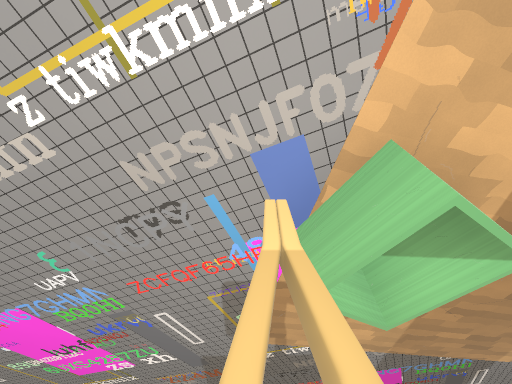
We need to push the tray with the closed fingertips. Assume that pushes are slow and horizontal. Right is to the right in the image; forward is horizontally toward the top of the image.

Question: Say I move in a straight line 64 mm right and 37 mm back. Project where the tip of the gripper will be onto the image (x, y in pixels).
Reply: (387, 260)

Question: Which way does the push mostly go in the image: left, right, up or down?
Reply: right

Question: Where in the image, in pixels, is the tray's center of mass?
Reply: (384, 238)

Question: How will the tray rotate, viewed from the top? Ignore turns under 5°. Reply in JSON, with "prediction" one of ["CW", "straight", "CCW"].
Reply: {"prediction": "straight"}
